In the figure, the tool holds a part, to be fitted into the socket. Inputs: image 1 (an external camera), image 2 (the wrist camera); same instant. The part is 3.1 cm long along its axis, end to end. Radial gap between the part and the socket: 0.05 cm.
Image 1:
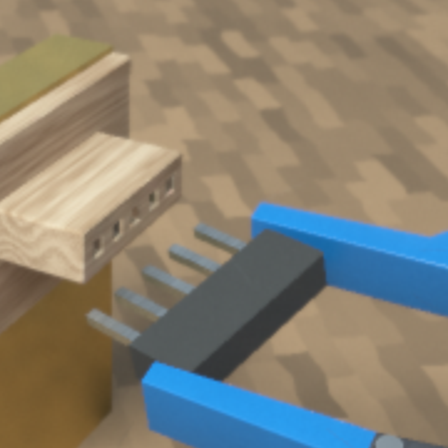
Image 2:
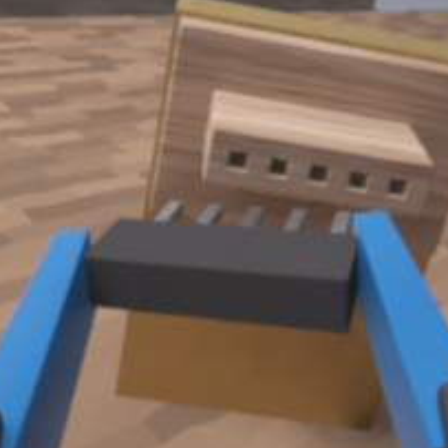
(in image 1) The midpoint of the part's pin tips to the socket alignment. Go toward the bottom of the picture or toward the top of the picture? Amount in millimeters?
Up, 10.9 mm
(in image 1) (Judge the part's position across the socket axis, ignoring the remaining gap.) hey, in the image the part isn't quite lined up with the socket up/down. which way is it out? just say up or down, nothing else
down
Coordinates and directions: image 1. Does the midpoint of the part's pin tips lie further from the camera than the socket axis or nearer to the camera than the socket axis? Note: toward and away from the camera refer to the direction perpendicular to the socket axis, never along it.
Nearer
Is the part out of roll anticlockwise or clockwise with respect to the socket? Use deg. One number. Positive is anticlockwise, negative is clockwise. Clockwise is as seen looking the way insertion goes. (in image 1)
+14
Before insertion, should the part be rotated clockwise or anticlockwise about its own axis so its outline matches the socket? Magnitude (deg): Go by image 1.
Clockwise, 14°
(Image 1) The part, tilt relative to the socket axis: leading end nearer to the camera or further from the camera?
Further
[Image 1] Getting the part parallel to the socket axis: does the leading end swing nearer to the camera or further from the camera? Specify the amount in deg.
Nearer, 14°
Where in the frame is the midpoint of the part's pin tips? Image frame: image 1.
(146, 271)
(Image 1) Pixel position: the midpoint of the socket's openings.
(136, 215)
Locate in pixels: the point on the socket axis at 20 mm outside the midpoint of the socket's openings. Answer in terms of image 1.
(221, 237)
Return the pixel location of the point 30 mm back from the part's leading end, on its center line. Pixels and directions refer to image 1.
(258, 327)
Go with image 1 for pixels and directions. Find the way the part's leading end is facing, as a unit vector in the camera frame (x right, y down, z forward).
[-0.70, -0.32, 0.63]
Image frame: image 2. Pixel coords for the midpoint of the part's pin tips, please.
(257, 212)
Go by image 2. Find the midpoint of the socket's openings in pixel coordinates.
(318, 174)
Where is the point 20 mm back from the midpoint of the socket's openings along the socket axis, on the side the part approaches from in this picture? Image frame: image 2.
(332, 225)
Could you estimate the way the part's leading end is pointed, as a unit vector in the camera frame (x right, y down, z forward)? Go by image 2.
[0.28, -0.33, 0.90]
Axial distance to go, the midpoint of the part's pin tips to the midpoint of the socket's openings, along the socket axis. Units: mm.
8.6 mm
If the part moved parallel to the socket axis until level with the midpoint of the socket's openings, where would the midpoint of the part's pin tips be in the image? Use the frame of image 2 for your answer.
(256, 191)
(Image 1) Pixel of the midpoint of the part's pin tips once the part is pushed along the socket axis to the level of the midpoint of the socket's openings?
(109, 261)
